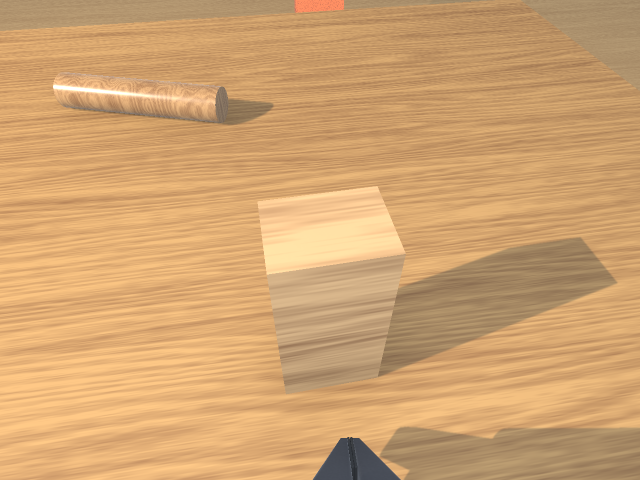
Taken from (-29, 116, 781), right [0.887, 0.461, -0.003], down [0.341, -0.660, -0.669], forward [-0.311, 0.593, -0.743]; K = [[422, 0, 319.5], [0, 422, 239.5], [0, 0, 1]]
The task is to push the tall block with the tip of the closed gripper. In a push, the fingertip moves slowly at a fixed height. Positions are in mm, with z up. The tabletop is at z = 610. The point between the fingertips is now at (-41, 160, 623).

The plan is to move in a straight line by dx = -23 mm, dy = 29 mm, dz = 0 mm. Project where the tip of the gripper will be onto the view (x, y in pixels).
(327, 353)

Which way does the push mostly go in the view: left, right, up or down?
up

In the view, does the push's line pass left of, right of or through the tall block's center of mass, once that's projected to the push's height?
Through it

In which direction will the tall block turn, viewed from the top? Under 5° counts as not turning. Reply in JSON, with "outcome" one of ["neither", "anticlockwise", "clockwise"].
{"outcome": "neither"}

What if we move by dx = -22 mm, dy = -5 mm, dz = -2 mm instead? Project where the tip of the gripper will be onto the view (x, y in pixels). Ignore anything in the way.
(289, 434)

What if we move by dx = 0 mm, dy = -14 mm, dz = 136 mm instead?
(361, 139)
